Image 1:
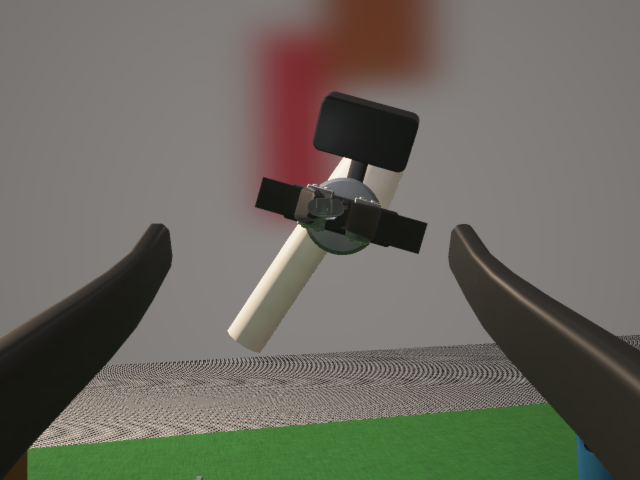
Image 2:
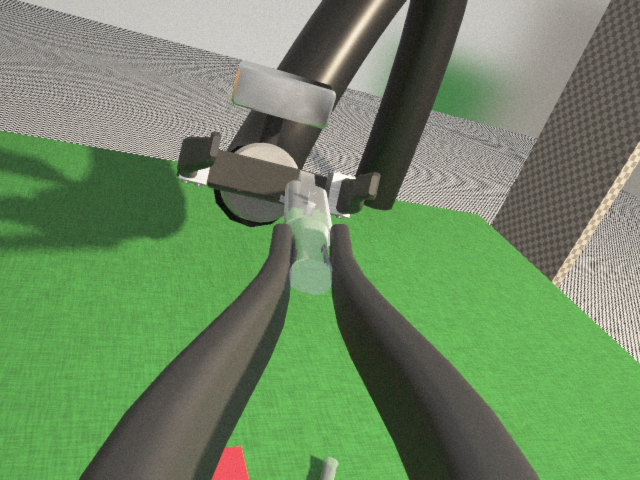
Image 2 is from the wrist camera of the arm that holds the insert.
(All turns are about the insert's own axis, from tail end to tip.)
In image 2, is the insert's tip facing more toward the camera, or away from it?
Away

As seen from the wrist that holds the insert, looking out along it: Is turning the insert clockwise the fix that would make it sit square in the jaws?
No

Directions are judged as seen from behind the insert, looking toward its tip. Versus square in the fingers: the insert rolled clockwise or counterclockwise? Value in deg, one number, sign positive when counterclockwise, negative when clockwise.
-17

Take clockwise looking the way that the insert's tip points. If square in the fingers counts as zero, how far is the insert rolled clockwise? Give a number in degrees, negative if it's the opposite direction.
17
